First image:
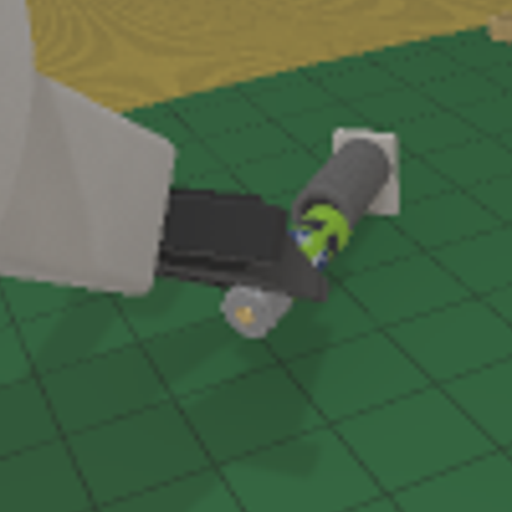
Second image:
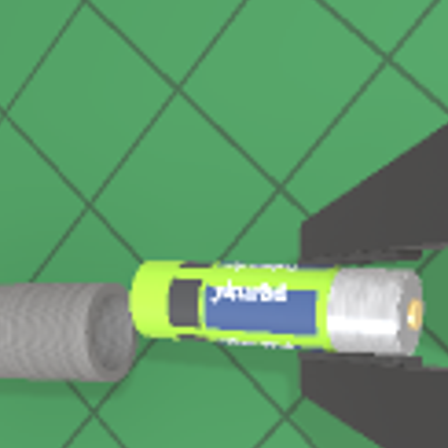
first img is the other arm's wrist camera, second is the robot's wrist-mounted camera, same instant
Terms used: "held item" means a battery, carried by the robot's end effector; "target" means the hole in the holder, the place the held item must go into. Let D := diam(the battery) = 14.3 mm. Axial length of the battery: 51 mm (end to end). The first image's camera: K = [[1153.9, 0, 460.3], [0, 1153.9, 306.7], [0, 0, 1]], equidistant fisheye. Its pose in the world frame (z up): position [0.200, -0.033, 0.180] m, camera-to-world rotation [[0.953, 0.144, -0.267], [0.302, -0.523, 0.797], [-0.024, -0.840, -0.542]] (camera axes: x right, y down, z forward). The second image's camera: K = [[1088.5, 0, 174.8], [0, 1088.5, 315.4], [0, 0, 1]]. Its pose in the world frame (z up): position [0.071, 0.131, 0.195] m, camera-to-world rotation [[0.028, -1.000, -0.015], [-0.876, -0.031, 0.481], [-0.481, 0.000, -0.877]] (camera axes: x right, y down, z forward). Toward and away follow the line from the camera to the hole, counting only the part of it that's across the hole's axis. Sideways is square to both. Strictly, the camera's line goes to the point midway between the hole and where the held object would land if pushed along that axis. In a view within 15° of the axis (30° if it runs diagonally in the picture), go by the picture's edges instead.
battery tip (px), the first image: (327, 227)

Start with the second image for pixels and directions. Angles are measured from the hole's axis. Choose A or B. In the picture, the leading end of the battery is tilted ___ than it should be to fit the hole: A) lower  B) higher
B

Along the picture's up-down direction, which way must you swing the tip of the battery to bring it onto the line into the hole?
Downward
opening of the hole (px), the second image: (112, 331)

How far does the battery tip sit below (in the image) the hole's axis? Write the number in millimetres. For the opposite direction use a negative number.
-6.4

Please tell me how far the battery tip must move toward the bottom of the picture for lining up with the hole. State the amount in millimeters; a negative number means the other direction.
6.4
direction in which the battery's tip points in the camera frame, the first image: [0.33, -0.50, 0.80]
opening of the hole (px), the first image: (320, 218)
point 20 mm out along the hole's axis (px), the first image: (295, 250)
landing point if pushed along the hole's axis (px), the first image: (339, 212)
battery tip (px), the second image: (149, 298)

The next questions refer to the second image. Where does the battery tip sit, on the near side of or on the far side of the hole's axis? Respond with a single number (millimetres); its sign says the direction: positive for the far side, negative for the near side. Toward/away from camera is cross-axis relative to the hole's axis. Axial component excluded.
-2.7

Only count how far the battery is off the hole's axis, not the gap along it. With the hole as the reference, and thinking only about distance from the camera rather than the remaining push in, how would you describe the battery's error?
Closer to the camera than the target
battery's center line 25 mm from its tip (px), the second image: (271, 305)
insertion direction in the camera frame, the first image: [0.27, -0.53, 0.81]
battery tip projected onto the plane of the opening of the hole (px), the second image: (105, 298)
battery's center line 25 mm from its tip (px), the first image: (289, 268)

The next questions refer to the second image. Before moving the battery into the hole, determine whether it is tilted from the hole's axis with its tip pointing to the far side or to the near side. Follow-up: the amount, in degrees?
far side, 1 degree
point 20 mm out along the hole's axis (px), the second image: (205, 332)

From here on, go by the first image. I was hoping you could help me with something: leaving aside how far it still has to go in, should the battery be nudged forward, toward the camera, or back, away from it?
back

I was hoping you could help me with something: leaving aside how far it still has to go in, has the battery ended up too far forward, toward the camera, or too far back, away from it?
forward
